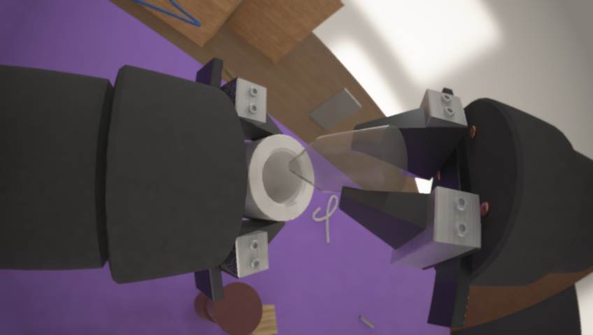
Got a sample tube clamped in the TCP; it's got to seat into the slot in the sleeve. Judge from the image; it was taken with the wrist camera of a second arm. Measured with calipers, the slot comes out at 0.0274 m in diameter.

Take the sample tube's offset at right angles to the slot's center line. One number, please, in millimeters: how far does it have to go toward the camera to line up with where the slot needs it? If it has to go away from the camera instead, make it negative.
+3 mm

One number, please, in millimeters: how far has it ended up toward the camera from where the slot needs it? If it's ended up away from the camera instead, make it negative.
-3 mm

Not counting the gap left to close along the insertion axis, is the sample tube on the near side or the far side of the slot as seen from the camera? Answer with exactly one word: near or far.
far

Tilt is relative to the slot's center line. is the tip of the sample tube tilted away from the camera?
yes

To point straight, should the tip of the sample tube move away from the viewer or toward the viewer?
toward

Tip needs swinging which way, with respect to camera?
Toward the camera.

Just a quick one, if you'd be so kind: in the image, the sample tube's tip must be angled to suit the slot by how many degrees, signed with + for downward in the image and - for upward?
+3.0°

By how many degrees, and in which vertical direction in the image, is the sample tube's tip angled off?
3.0° up

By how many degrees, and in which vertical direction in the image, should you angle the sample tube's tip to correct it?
3.0° down

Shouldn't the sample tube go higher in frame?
No

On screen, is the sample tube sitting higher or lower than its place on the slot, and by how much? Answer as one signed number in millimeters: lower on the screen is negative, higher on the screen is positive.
+5 mm
